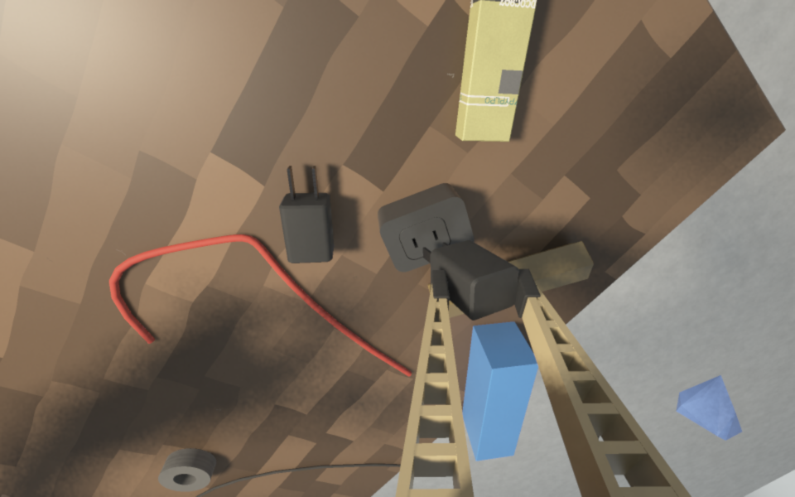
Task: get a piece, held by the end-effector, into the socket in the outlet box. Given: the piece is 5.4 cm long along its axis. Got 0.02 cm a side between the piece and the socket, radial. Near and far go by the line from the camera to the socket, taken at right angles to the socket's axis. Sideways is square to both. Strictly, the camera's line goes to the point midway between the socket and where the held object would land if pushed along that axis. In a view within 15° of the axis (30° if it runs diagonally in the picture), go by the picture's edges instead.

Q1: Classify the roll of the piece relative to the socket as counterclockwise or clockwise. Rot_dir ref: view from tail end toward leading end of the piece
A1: clockwise

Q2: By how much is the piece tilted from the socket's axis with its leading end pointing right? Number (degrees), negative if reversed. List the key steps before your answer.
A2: Leading end at (433, 249)
50 mm back along its center line: (490, 290)
If it were straight, that would be at (456, 306)
The difference has a component of 37.4 px right
At about 2.28 px/mm, that's 37.4 / 2.28 = 16.4 mm
Its tail end leans asin(16.4 / 50) = 19° that way, so its leading end points left
=> -19

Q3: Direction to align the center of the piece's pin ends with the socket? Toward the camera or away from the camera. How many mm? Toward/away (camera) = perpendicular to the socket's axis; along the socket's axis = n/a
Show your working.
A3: Leading end at (433, 249), socket at (425, 239)
Gap along the axis ≈ 7.6 mm
Pushed straight in, it lands at (431, 243)
Its miss has a component of 5.7 px away from the camera
Scale that way ≈ 1.46 px/mm
Offset = 5.7 / 1.46 = 3.9 mm
=> toward, 3.9 mm

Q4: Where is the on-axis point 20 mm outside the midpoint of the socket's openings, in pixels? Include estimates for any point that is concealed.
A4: (432, 257)
